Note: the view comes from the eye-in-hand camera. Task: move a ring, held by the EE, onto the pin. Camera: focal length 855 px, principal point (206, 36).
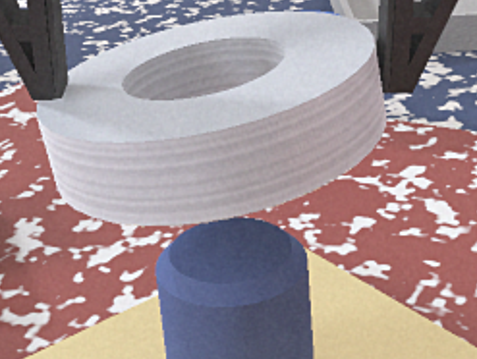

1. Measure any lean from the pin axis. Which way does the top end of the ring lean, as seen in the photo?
Left
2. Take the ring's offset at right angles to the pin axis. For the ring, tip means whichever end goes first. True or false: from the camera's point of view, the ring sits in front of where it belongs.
False
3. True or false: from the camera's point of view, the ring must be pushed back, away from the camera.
False
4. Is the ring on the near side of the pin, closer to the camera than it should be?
No
